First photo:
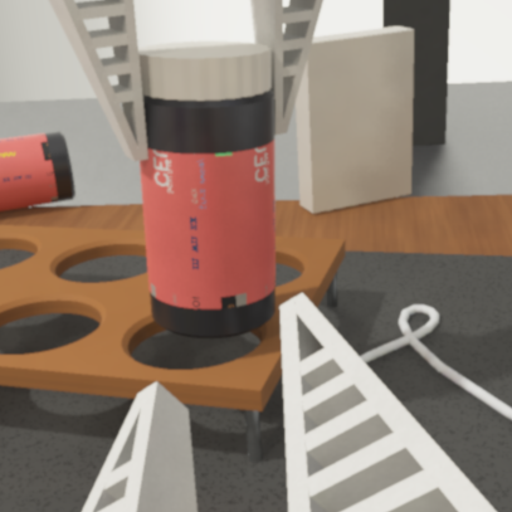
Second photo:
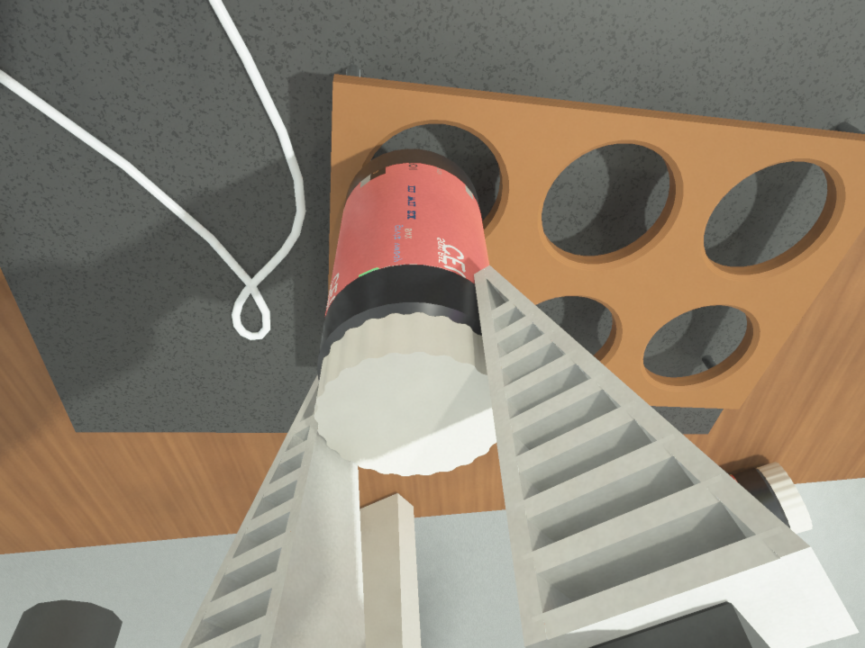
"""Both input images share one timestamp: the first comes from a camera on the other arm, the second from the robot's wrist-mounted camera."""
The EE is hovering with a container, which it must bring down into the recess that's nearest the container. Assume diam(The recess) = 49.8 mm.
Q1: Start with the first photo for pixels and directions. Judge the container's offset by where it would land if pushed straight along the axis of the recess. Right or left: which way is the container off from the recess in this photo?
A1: It's off to the right.

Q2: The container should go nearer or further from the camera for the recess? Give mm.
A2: Further, 1.5 mm.

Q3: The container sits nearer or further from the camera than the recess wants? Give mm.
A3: Nearer, 1.5 mm.

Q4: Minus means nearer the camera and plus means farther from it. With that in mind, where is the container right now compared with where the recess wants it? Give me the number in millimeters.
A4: -1.5 mm

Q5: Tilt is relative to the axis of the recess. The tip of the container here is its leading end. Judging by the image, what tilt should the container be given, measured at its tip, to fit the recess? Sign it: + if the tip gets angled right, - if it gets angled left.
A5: 3°

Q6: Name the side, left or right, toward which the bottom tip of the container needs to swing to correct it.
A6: right
